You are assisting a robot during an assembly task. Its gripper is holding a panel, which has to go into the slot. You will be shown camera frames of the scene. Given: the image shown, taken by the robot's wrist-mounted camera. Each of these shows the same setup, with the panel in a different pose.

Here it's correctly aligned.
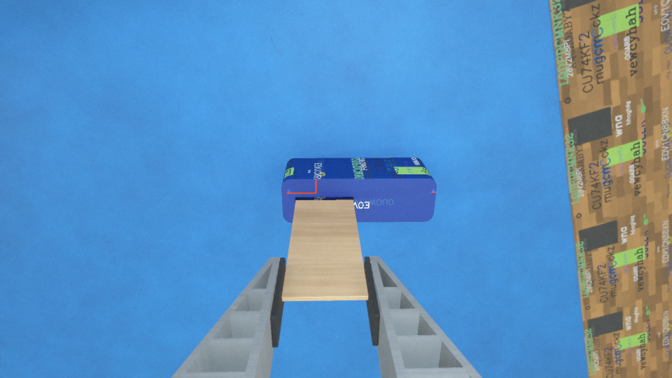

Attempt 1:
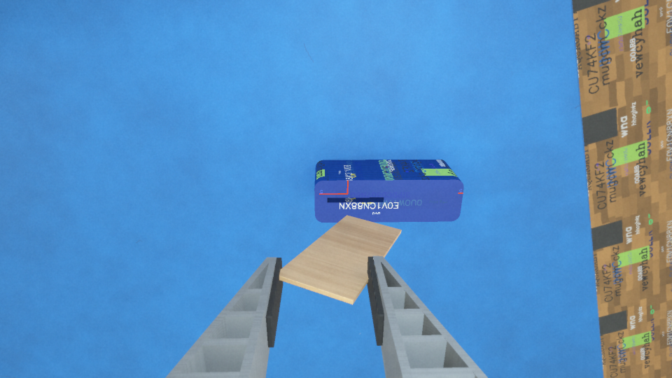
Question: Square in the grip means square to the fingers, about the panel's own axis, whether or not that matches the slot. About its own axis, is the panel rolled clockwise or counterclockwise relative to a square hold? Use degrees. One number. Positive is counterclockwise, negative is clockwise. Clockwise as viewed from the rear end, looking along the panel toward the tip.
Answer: -9
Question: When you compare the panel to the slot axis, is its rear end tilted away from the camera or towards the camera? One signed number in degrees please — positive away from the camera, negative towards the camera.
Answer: -15
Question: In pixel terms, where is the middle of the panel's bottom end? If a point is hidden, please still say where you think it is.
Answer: (373, 223)
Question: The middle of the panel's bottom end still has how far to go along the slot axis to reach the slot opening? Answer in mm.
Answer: 17.9 mm

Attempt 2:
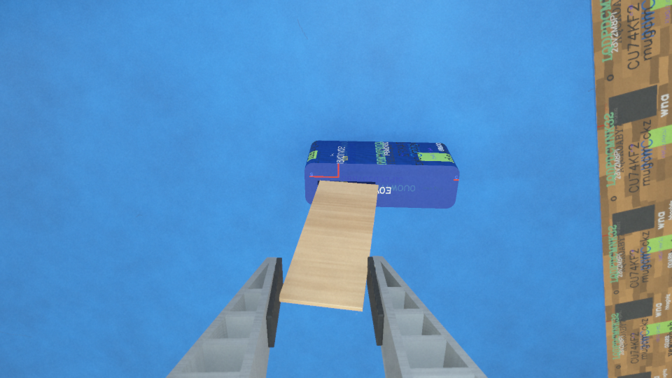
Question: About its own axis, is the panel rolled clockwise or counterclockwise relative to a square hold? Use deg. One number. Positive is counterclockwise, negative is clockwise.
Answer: 1
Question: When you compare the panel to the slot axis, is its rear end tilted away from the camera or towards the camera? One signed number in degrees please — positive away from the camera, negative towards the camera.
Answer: 6
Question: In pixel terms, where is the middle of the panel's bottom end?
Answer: (348, 183)
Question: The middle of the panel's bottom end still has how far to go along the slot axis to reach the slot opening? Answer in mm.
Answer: 11.7 mm

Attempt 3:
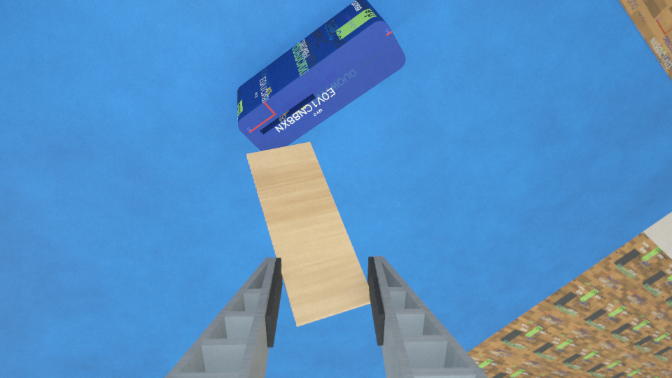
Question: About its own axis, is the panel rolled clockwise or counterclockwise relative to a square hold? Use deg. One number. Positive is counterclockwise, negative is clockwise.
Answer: -6
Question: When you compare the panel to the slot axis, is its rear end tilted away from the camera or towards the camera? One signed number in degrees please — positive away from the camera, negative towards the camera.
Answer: 17
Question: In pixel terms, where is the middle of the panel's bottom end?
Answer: (278, 148)
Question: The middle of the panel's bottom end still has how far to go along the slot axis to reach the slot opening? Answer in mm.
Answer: 13.8 mm

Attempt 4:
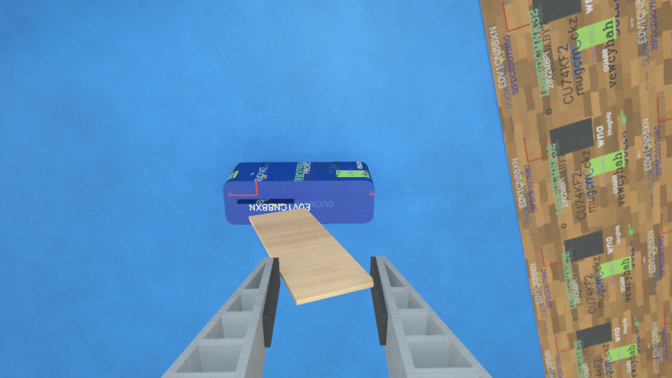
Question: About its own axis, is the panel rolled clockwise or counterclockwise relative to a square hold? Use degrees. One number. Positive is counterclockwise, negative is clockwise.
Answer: 0
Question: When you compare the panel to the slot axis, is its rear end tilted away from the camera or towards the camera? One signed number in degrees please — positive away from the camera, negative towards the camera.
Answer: -9
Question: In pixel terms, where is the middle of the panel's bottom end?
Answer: (277, 213)
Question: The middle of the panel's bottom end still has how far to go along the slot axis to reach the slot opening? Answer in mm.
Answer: 15.3 mm

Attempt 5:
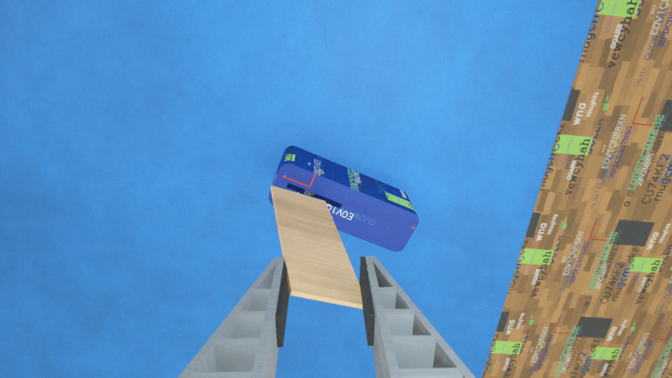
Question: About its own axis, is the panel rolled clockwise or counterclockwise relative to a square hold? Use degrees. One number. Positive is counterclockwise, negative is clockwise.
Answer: -24
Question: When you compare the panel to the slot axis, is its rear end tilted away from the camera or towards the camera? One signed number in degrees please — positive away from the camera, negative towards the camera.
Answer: 5
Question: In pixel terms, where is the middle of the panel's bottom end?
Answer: (298, 194)
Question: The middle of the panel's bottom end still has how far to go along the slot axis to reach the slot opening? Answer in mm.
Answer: 7.0 mm

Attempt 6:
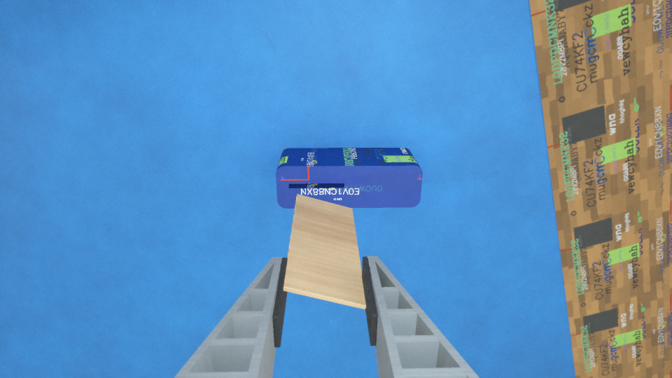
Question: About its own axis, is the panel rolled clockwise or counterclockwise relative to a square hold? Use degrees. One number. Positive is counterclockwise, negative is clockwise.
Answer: -17
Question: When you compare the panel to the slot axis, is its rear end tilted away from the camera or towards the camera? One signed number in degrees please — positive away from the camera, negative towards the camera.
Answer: 0
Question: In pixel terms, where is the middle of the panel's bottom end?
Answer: (324, 202)
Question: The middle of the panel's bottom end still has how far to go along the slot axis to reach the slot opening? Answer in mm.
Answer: 20.6 mm

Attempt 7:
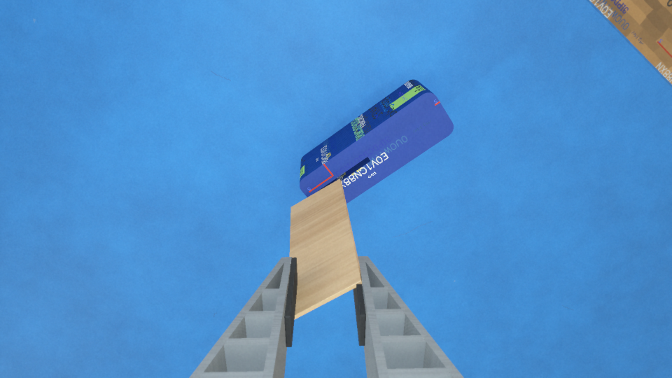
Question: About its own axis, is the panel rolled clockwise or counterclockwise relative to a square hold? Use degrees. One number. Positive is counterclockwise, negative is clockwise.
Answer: 31
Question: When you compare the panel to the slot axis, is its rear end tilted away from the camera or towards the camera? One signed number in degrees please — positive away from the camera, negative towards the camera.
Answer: 2
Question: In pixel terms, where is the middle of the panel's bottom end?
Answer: (315, 194)
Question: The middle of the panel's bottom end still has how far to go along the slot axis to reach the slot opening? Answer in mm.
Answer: 1.1 mm
